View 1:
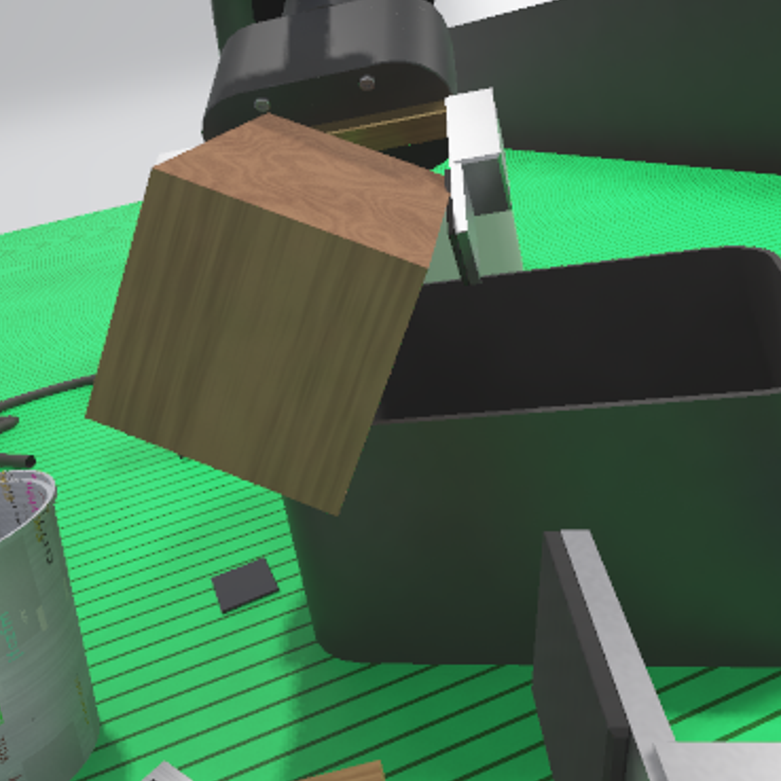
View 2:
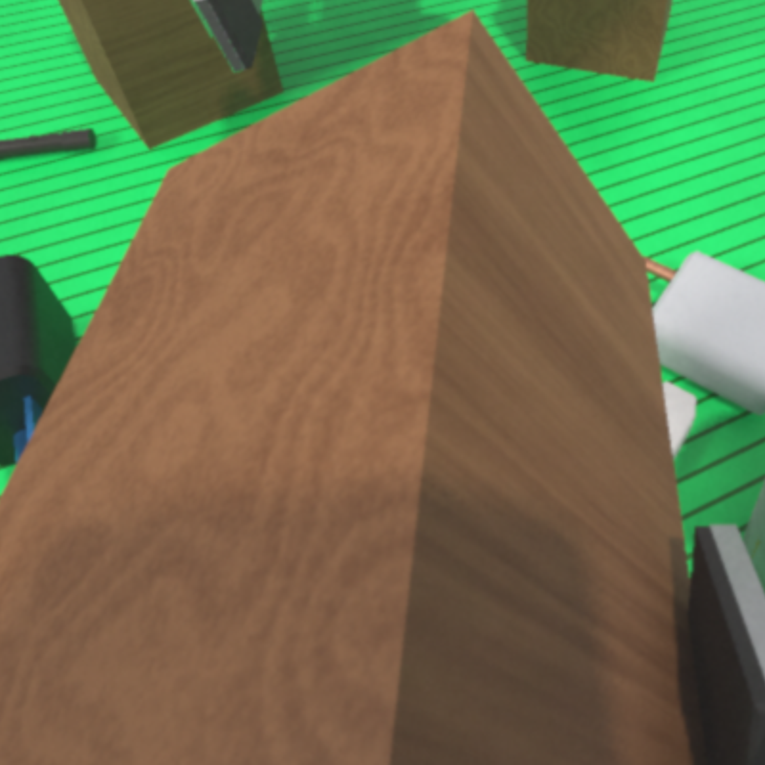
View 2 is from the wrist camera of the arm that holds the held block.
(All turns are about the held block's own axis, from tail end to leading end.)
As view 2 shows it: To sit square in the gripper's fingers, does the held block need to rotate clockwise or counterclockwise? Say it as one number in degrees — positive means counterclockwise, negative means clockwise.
-30
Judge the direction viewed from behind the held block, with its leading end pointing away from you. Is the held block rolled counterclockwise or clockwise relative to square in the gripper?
Counterclockwise
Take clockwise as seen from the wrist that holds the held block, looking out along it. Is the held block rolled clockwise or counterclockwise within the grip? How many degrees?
Counterclockwise, 30 deg
